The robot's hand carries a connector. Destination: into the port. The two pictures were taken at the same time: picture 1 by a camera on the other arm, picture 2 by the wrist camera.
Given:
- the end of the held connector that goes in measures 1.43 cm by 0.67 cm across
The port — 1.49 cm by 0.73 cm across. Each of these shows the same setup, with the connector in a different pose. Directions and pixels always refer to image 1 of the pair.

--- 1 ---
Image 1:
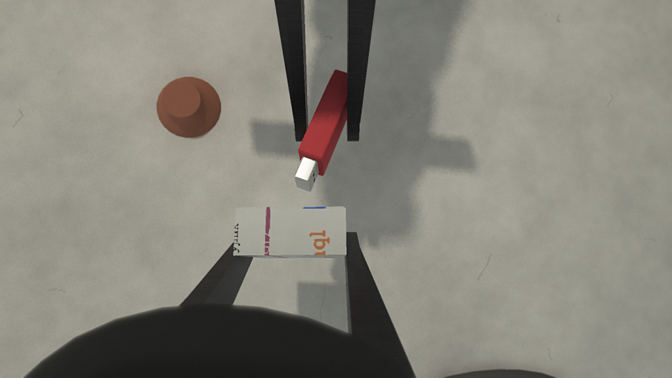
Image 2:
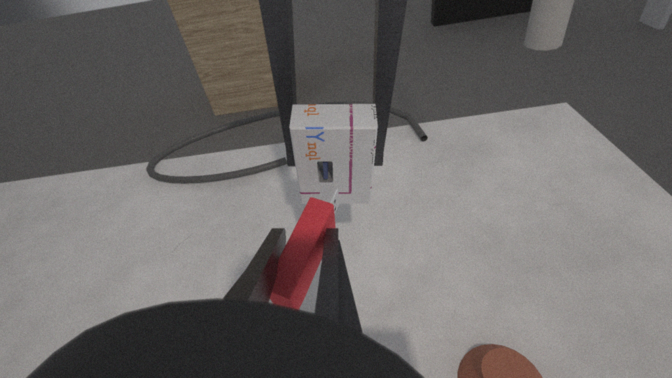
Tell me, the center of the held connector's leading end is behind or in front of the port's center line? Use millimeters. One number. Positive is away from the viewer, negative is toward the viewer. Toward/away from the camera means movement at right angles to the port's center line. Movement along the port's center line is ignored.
0.3
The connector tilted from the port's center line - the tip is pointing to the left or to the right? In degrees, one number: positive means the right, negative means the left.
-22

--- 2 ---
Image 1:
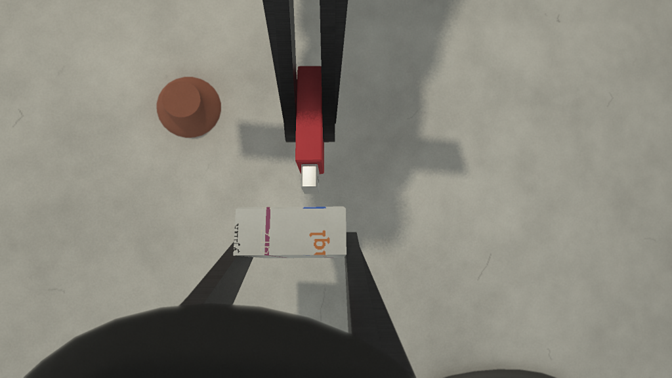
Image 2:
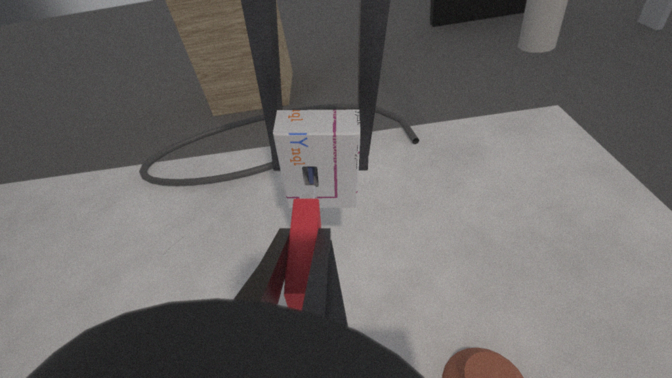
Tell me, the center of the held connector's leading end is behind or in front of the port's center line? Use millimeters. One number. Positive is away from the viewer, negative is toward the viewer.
0.0
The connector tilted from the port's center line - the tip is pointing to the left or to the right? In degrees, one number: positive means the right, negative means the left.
0

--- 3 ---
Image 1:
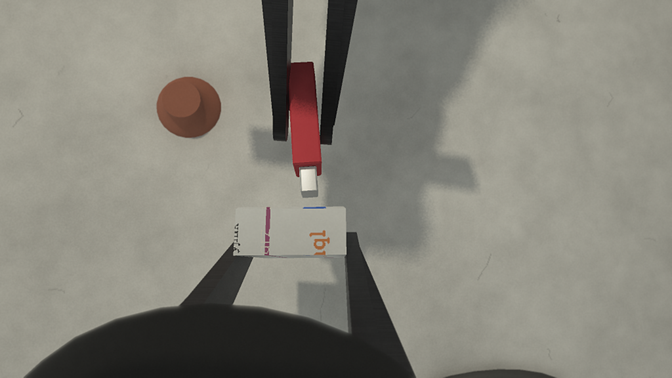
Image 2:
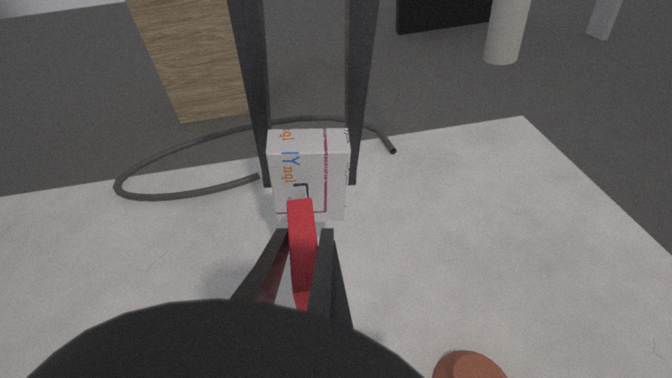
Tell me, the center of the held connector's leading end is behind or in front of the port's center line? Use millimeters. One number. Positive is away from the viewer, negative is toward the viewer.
-7.5
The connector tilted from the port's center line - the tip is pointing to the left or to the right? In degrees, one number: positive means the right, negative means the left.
4

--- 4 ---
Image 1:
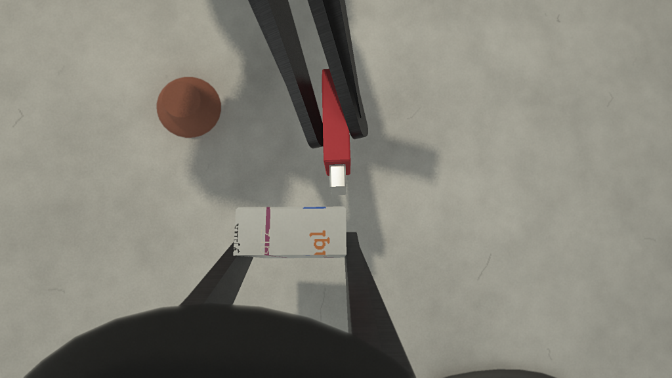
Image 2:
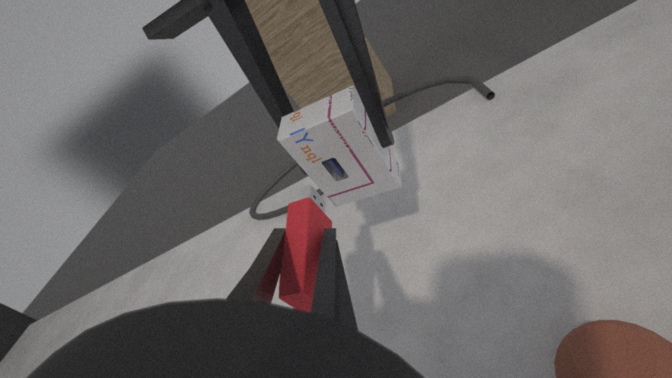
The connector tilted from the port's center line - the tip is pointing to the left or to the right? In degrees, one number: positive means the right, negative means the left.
1

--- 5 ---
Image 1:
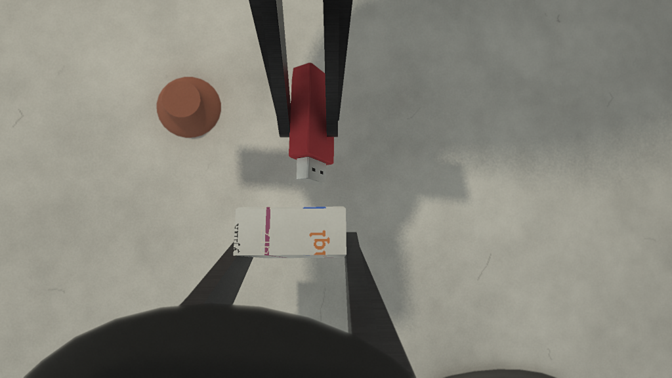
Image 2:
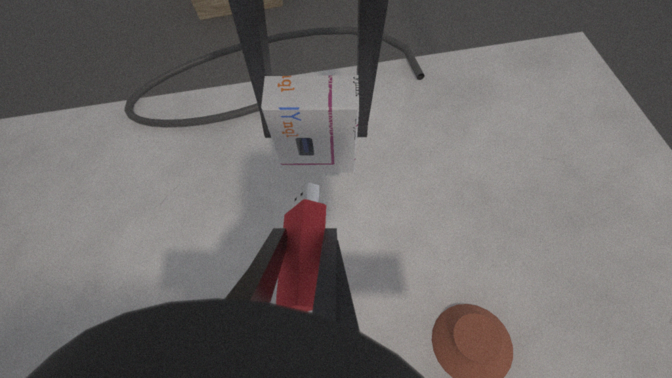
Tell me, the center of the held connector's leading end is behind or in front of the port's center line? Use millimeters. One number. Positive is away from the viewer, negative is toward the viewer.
8.5
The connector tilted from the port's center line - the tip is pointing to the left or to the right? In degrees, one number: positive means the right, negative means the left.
-1
